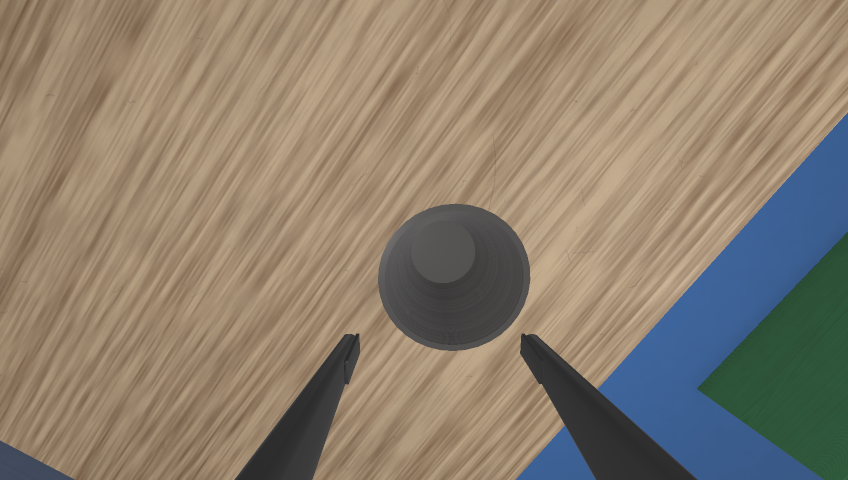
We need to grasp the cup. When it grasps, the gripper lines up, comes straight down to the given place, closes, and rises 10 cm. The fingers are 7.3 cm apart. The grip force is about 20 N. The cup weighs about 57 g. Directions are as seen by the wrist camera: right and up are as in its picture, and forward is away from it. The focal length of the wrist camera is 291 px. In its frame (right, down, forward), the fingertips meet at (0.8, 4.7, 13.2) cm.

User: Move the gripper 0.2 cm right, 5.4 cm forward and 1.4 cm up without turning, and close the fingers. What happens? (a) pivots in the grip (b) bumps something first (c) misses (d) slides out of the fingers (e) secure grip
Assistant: b

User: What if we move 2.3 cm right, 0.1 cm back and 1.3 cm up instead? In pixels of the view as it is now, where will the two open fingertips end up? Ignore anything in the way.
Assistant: (410, 315) and (571, 315)

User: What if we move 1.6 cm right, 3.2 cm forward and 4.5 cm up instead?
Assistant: (400, 242) and (529, 243)
